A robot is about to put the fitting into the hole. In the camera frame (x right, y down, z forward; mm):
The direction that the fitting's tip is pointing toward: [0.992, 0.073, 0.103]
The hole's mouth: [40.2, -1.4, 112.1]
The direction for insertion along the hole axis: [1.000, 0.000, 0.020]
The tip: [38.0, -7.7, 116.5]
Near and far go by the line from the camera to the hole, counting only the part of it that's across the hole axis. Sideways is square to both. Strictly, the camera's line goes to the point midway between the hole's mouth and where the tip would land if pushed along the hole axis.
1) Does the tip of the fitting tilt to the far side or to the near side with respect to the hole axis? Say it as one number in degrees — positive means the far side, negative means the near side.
5
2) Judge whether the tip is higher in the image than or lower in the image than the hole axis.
higher
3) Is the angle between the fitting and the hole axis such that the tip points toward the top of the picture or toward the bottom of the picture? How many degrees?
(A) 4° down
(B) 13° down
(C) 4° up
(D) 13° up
A
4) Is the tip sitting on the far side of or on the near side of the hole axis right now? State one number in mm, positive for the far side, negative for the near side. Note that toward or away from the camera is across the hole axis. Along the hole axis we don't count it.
4.7
